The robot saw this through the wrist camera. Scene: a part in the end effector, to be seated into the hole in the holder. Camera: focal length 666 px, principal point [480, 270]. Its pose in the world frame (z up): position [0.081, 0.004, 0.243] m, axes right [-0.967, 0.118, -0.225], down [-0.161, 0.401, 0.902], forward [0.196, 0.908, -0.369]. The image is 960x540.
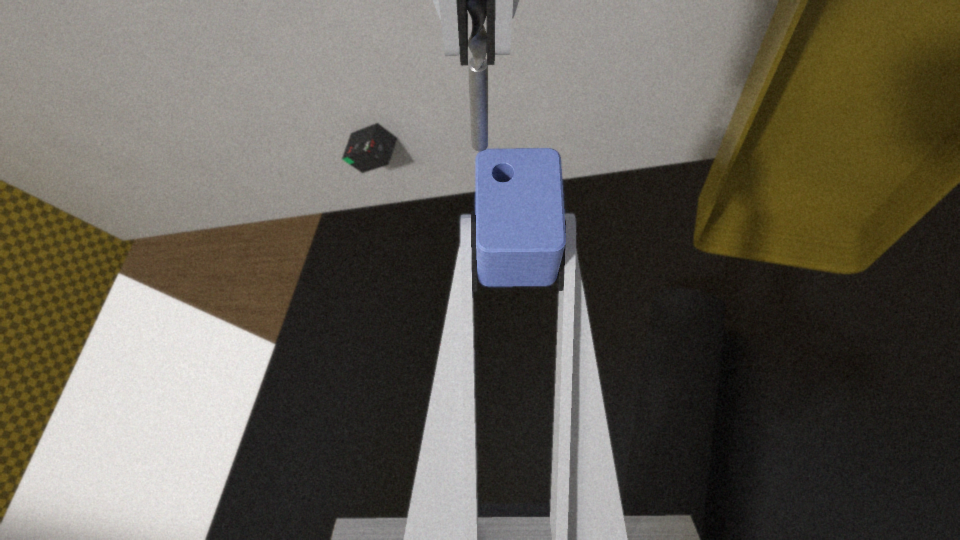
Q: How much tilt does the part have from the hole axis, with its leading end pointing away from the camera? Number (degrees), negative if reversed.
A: 0
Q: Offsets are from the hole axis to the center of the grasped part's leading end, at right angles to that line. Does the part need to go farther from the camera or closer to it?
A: Closer to the camera, by 3 mm.
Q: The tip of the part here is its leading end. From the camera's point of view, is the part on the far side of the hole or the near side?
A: The far side
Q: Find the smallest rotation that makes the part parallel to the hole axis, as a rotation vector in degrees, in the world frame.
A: [0, 0, 0]
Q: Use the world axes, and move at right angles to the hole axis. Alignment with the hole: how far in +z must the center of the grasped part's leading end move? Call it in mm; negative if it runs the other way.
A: 2
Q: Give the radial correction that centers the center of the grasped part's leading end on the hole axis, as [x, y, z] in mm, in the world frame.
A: [-6.1, 0.7, 1.8]
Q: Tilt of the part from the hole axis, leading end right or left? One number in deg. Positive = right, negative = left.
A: 0
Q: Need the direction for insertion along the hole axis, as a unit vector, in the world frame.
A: [0.11, 0.99, -0.01]
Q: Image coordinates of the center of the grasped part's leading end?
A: [479, 145]
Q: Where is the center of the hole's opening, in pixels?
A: [503, 172]
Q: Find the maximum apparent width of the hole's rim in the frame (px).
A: 22
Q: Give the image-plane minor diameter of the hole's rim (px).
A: 19
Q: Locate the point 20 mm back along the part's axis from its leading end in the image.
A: [478, 92]
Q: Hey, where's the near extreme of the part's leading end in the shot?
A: [479, 152]
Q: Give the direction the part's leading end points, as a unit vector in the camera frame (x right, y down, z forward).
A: [0.01, 0.38, 0.93]
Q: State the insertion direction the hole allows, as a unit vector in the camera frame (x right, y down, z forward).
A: [0.01, 0.38, 0.93]
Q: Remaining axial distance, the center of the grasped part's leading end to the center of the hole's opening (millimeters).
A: 7 mm
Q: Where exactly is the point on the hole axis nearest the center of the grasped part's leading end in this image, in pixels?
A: [503, 156]
